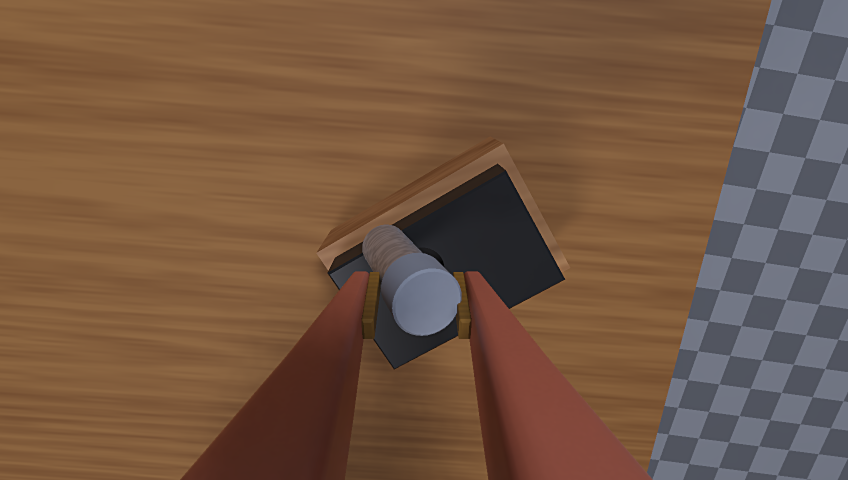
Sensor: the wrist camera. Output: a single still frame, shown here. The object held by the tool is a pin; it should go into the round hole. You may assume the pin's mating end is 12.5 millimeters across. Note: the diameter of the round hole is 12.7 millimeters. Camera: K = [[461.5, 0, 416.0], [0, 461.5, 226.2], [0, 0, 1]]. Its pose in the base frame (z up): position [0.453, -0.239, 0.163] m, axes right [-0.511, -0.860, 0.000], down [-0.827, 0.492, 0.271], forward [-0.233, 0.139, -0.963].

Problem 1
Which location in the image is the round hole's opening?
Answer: (422, 268)
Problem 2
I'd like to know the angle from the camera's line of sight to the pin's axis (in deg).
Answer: 23.7°
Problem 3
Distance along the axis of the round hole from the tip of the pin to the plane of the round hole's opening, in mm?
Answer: 1.6 mm
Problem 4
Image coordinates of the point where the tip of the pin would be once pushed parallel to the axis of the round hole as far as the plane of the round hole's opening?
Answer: (383, 242)
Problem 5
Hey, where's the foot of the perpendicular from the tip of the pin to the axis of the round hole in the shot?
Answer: (422, 270)
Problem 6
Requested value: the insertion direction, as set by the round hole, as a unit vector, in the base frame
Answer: [0.00, 0.00, -1.00]
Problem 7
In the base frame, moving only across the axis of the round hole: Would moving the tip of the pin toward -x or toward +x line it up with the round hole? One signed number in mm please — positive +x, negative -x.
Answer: -12.2
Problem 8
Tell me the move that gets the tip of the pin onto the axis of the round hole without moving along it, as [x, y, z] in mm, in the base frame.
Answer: [-12.2, -5.4, 0.0]
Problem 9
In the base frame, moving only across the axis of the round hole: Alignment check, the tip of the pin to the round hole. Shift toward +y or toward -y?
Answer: -y
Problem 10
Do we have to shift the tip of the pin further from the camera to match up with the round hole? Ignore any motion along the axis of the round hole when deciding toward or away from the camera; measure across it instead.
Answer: Yes
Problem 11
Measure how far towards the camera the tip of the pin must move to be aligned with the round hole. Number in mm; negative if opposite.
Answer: -6.8
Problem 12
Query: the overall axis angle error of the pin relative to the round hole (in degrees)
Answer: 18.1°
